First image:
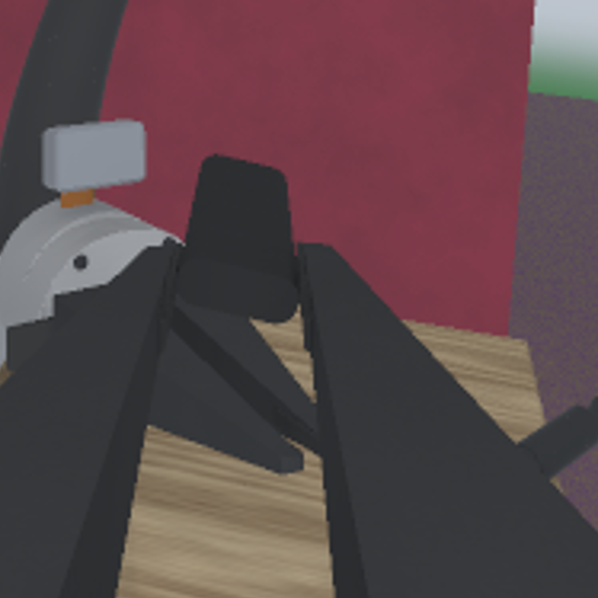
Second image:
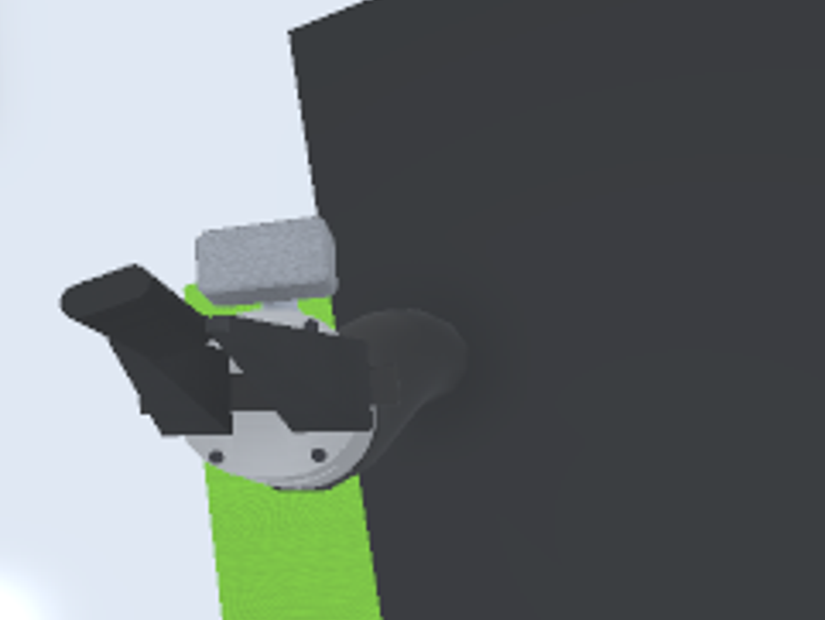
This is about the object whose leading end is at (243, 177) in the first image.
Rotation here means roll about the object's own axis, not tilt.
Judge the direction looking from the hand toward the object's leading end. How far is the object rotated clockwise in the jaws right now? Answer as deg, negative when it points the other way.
+14
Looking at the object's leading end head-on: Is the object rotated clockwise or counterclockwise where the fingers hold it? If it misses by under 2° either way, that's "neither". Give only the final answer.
counterclockwise
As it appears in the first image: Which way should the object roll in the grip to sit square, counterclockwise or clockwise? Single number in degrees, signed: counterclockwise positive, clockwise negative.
+14
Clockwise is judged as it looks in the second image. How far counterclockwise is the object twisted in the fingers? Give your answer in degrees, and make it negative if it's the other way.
+14
